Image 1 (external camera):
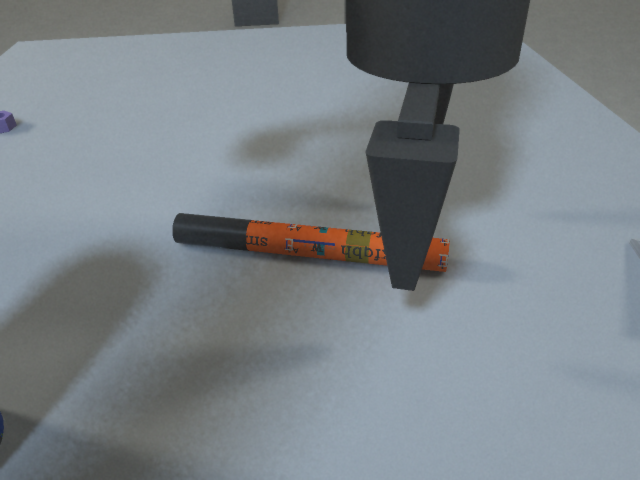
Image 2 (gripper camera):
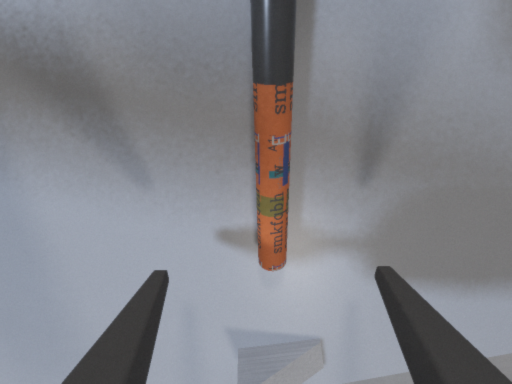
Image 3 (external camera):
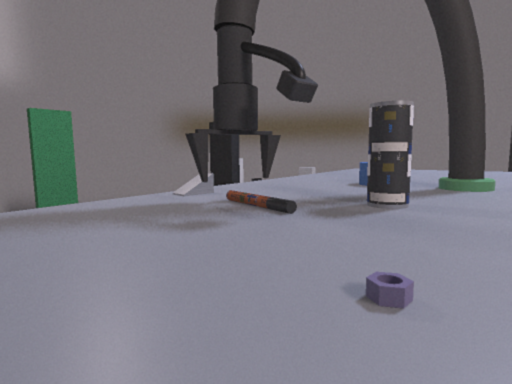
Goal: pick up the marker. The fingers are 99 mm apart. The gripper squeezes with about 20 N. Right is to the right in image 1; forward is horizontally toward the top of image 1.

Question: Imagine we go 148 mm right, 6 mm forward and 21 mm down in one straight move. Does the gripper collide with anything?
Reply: Yes.
